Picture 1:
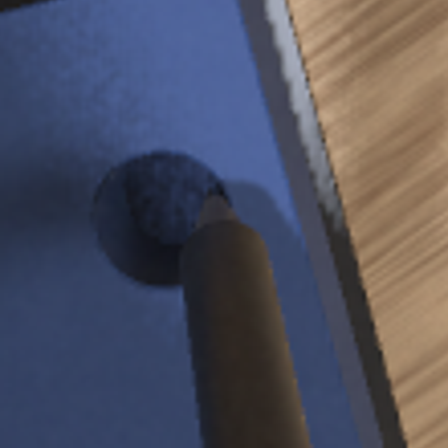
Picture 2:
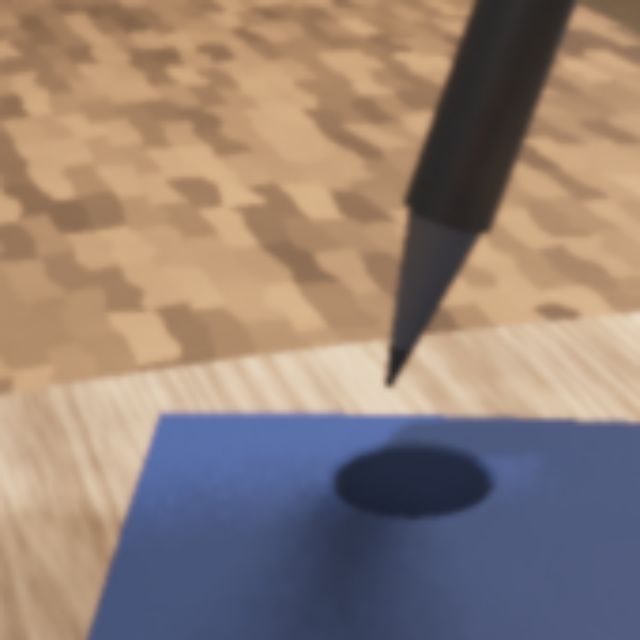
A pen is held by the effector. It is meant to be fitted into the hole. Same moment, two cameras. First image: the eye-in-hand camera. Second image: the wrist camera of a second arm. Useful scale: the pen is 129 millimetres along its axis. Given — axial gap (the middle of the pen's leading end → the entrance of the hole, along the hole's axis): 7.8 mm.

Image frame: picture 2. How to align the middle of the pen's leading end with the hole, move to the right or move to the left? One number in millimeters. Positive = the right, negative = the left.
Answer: 3

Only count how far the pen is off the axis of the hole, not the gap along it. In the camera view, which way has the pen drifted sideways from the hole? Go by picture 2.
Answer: To the left

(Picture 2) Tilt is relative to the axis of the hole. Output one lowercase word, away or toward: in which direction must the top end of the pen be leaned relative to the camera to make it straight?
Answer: toward

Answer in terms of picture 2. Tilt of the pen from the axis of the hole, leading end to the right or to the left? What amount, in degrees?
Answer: 16.4 degrees left

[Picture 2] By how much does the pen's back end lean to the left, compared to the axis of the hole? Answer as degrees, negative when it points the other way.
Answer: -16.4

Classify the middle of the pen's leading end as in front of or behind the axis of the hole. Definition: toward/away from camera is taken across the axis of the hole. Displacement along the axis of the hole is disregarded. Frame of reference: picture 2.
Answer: Behind
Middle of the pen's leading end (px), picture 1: x=212, y=190
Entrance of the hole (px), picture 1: x=162, y=221
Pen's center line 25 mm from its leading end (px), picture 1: x=226, y=270
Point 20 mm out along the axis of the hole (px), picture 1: x=146, y=245
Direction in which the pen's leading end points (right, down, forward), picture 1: [-0.16, -0.44, 0.88]
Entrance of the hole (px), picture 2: x=411, y=478
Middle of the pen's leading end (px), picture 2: x=388, y=386
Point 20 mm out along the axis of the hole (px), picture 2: x=416, y=319
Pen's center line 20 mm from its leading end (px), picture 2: x=441, y=233
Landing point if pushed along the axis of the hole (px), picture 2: x=387, y=445
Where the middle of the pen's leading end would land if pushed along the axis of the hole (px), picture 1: x=216, y=183

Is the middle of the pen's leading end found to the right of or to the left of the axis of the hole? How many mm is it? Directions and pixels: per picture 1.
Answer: 7 mm right

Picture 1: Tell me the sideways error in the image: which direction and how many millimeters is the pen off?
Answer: Right, 7 mm
